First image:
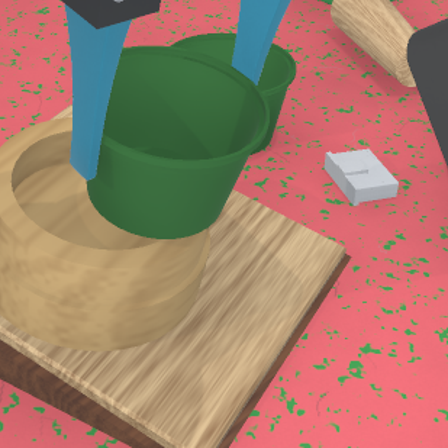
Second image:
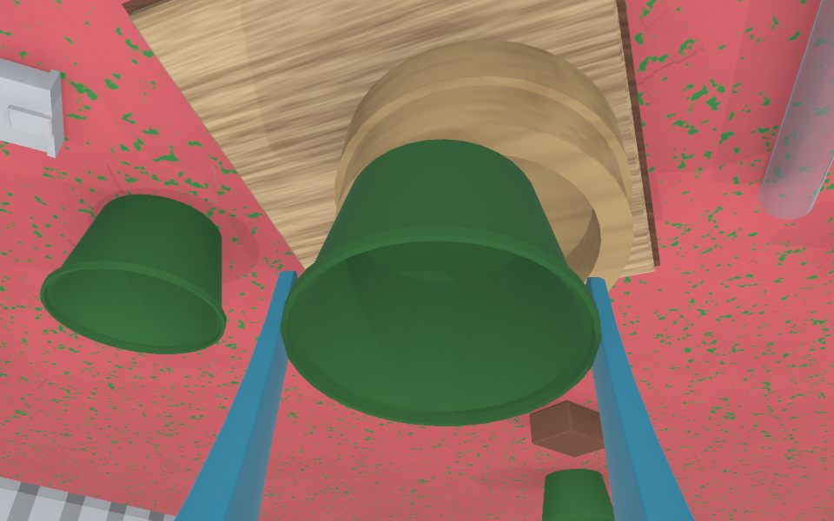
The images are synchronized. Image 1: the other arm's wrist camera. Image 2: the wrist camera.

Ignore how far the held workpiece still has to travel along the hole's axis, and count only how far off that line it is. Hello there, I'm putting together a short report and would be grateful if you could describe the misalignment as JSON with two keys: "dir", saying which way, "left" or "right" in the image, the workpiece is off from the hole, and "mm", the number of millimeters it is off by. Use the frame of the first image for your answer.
{"dir": "right", "mm": 15.5}
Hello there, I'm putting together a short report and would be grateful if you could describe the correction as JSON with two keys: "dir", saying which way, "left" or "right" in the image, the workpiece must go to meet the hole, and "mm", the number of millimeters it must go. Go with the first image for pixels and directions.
{"dir": "left", "mm": 15.5}
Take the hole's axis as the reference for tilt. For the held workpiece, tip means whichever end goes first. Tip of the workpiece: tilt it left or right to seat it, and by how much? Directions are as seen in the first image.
Left by 2°
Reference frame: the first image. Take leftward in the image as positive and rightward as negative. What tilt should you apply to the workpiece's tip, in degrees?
2°
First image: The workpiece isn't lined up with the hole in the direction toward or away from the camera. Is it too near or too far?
Too near
